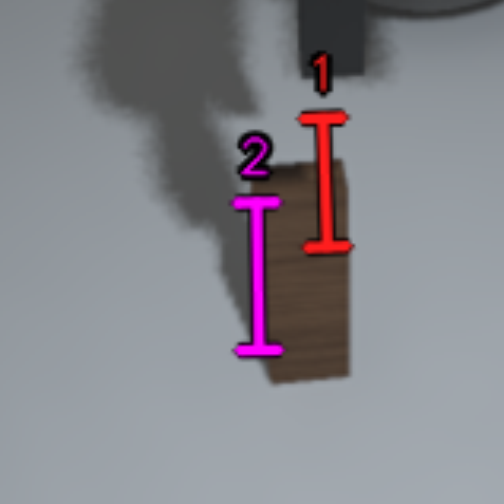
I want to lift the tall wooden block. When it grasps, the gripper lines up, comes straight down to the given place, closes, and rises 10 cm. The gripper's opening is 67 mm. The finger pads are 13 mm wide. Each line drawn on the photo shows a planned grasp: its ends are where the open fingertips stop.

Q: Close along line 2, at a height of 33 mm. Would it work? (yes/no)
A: yes
